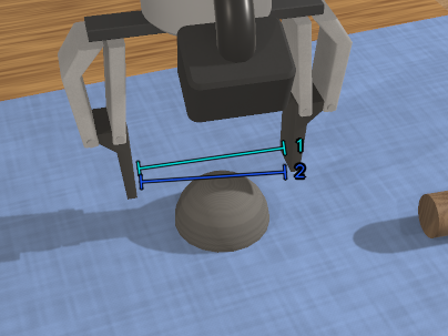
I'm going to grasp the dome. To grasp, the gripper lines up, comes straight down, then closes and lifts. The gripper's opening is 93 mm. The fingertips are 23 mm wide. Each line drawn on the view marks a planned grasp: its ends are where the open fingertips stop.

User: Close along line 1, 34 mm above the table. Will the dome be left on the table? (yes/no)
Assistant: yes
